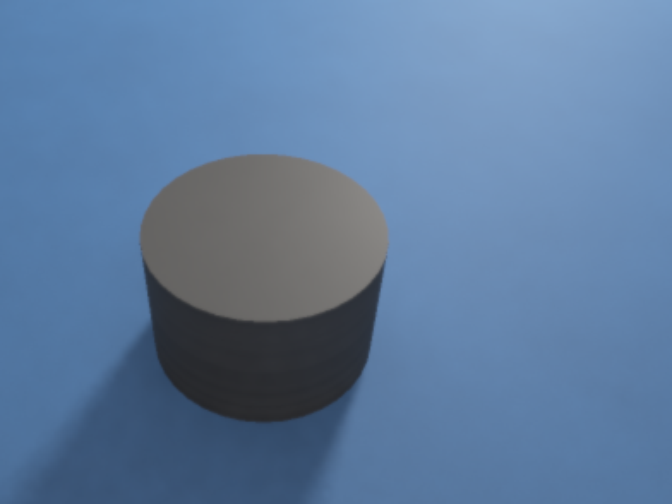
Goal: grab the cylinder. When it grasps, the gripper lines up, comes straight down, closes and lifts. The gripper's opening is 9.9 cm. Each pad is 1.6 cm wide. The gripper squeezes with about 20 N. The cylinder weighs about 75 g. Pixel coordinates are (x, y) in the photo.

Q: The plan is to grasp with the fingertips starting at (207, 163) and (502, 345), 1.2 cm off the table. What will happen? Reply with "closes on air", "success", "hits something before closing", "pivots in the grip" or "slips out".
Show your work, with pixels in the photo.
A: Way in: clear.
The fingers overlap it by 2.3 cm from their tips.
They meet a corner or a slope.
That's too steep for friction to hold.
Answer: slips out
